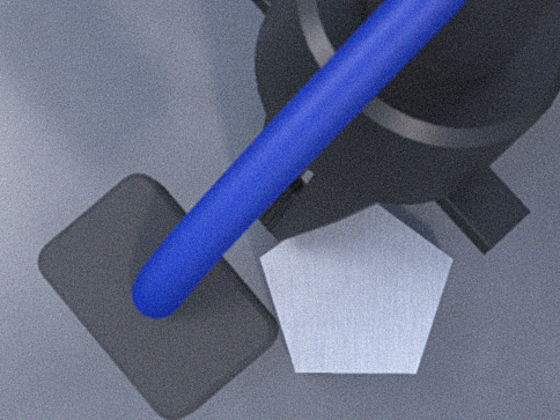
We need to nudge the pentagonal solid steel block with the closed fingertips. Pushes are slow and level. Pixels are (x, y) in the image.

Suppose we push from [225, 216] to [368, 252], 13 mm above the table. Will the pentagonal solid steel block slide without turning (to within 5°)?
No.
